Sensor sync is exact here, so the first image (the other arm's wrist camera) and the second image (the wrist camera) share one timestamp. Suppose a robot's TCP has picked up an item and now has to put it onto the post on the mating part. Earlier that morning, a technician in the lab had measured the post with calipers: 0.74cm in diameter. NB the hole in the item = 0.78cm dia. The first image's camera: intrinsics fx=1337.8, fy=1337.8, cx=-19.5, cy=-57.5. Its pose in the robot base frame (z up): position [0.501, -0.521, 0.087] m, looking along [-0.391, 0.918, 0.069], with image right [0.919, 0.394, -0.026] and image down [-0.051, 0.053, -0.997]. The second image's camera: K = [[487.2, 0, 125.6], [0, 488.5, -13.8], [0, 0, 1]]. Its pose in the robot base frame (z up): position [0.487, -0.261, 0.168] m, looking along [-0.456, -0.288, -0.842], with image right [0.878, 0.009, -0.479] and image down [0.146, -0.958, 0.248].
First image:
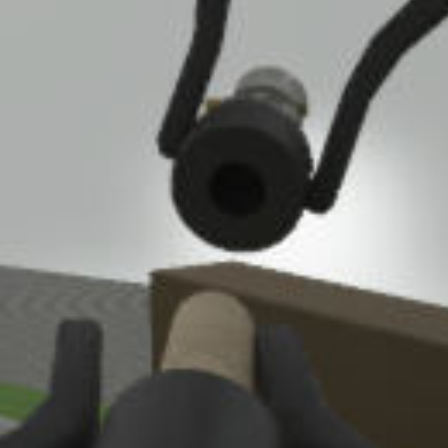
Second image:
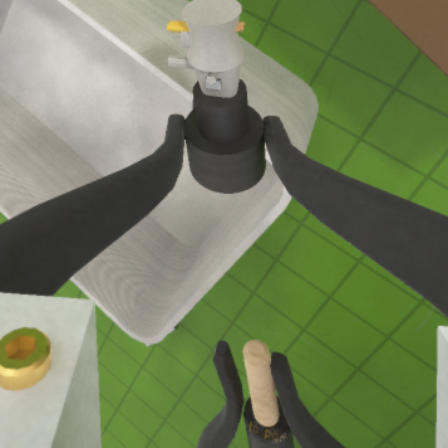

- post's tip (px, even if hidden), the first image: (214,326)
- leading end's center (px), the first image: (236,189)
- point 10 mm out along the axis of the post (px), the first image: (220,291)
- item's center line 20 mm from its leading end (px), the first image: (253,145)
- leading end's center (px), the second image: (226,163)
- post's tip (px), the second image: (255,349)
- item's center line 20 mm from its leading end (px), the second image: (220,99)
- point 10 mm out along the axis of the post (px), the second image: (251,323)
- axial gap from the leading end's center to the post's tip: 62 mm
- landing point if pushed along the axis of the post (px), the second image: (255,340)
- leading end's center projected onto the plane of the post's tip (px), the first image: (209,349)

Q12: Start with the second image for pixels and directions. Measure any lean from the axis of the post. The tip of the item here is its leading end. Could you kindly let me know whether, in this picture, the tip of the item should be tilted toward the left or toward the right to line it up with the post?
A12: The tip should be tilted toward the right.

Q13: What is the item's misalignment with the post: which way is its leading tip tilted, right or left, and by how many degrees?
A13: Left, 2 degrees

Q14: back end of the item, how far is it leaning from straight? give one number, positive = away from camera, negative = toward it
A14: -7°

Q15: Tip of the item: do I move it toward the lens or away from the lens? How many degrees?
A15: Toward the lens, 7°

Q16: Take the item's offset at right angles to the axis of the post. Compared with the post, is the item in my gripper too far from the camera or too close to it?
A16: It's too far from the camera.

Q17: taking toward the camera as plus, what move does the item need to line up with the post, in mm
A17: +2 mm

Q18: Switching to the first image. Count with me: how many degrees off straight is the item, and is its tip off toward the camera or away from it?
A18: 7 degrees, away from the camera.

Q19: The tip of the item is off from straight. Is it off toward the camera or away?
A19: away

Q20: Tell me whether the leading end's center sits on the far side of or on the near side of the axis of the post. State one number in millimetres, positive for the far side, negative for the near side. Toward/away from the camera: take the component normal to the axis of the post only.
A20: 2

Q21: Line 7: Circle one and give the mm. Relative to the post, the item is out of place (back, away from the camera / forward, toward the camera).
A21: Back, away from the camera, 2 mm
